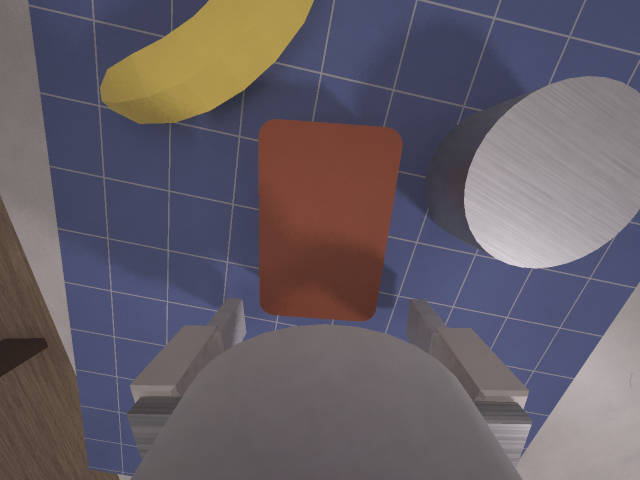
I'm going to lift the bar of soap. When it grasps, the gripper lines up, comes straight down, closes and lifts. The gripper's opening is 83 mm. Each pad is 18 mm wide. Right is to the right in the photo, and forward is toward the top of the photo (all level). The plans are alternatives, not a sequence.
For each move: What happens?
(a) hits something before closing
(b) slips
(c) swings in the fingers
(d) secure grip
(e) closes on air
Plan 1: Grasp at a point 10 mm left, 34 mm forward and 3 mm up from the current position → d
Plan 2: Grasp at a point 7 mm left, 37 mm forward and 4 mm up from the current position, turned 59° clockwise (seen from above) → a
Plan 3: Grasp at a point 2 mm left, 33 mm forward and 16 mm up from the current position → e
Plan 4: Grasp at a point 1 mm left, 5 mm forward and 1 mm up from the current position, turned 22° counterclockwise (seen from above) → b
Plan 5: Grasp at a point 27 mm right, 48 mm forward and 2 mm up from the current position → a
